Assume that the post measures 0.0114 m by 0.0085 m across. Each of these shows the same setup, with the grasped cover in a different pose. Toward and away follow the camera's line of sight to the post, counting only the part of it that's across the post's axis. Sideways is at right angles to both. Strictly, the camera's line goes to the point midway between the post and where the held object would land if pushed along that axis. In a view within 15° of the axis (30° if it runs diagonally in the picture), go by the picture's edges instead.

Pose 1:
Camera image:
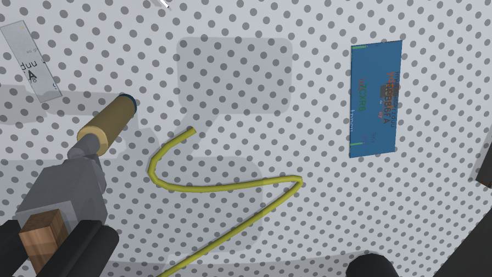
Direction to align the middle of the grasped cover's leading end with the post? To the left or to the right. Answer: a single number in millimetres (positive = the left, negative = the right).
+6

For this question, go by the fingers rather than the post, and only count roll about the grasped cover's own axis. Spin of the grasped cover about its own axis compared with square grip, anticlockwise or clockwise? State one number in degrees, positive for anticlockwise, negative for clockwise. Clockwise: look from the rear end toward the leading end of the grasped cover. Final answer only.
+7

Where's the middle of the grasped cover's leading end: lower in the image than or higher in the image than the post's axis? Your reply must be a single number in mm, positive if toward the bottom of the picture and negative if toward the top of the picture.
+4

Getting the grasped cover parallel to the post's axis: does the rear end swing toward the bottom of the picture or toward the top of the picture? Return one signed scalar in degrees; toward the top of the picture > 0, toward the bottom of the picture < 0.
-1
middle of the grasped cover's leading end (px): (86,173)
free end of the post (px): (75,159)

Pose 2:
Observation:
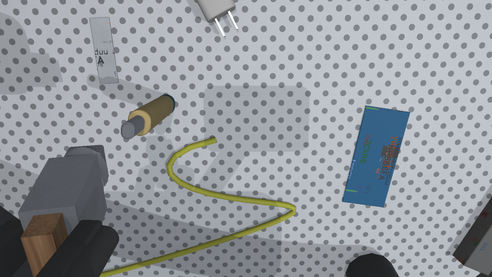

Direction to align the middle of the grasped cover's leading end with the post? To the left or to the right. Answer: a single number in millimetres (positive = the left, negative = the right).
0

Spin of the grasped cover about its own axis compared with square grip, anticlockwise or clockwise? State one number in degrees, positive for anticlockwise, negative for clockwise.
-1

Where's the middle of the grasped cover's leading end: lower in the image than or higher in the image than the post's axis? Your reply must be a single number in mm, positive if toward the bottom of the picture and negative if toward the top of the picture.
+3

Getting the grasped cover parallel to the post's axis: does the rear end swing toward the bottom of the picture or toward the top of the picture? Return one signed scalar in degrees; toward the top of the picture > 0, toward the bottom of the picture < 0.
+10
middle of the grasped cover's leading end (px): (89,162)
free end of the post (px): (126,131)

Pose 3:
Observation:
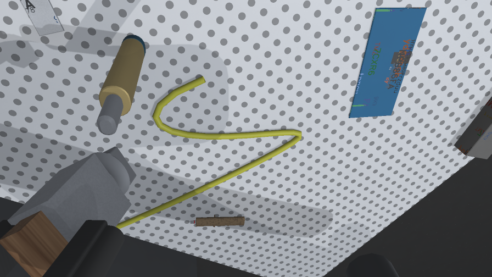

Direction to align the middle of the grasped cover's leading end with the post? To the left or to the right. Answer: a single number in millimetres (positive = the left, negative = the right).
+9

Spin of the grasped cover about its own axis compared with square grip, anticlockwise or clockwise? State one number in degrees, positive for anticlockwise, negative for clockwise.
+27

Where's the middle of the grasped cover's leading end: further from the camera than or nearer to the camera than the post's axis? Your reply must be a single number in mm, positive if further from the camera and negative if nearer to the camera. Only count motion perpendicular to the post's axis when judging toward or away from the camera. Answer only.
+13

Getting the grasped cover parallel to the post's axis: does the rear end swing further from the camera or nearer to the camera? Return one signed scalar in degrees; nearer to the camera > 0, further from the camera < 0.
-9
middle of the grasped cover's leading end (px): (114,167)
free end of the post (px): (106,127)

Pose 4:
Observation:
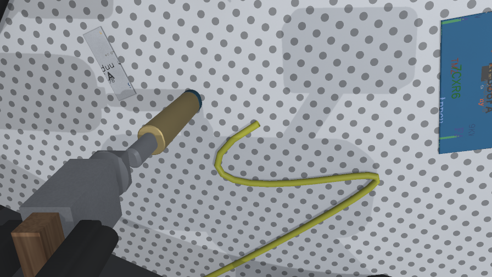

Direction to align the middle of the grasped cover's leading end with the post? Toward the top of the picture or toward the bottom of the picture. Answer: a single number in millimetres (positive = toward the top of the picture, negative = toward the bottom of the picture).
-3

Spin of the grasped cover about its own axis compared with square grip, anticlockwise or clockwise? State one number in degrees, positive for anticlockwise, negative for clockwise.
0

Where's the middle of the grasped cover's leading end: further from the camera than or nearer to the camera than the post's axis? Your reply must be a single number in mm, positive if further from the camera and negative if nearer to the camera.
+1

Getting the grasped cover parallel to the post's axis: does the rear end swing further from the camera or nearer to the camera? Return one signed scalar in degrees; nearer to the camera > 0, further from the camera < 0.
-6
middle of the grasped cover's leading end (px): (114,167)
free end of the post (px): (131,159)
